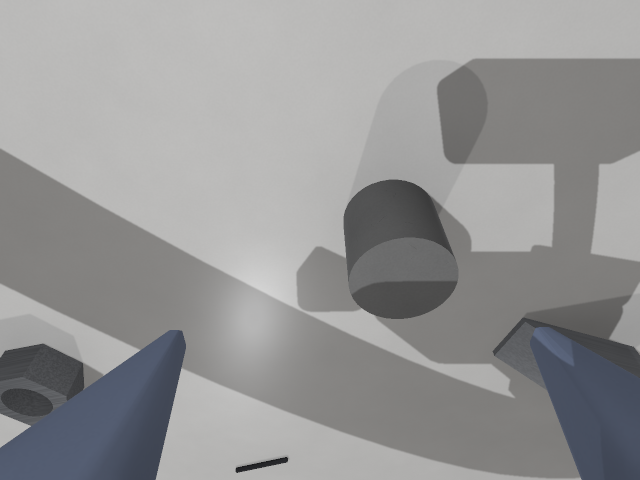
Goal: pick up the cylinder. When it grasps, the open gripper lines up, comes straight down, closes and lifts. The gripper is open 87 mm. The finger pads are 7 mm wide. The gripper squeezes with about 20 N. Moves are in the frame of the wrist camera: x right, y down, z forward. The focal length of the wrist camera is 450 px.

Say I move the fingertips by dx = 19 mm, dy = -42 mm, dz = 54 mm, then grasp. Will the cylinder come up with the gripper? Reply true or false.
false

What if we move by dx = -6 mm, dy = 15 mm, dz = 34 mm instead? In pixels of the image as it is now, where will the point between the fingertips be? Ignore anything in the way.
(331, 360)

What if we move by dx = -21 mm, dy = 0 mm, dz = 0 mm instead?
(275, 336)

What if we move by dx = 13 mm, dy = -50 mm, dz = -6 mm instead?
(417, 130)

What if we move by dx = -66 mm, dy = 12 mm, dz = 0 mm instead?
(94, 384)
